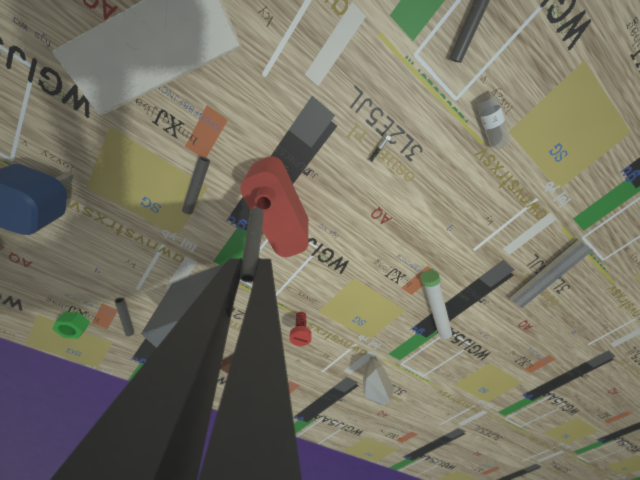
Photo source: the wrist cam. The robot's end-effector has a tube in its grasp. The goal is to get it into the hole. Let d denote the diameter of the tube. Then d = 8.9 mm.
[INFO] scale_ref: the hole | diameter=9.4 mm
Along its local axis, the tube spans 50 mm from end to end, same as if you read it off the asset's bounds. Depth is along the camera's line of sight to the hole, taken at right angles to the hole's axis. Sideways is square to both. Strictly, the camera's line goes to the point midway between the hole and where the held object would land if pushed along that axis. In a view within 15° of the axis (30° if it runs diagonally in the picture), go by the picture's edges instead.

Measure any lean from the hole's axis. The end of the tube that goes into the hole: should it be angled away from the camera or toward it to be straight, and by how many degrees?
Away from the camera, 15°

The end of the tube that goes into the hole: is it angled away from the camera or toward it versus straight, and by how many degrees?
Toward the camera, 15°

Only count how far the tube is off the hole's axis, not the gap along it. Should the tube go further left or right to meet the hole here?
right

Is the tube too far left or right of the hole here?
left

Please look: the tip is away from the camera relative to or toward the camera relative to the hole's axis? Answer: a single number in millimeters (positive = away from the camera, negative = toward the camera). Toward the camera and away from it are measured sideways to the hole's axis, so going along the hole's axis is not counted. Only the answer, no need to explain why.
3.7

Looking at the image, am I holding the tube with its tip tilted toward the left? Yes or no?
Yes

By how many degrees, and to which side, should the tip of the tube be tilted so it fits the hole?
7° to the right

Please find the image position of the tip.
[257, 212]

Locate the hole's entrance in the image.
[263, 203]

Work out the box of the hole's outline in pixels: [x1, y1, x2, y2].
[256, 196, 271, 209]

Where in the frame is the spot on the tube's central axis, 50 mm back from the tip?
[247, 278]

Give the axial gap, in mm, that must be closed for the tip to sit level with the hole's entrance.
8.9 mm

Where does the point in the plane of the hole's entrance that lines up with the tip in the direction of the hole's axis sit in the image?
[259, 206]
